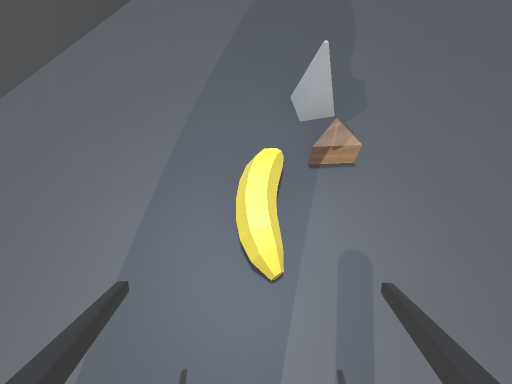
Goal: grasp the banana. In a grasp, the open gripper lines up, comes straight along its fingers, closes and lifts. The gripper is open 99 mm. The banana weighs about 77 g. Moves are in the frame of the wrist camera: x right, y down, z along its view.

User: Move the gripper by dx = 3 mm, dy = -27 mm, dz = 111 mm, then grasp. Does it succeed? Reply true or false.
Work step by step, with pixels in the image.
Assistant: Open fingertips: (195, 204) and (322, 205)
Their height above the table: 39 mm
Way in: clear.
Between the pads: nothing. They close 9 mm short of it.
Answer: false
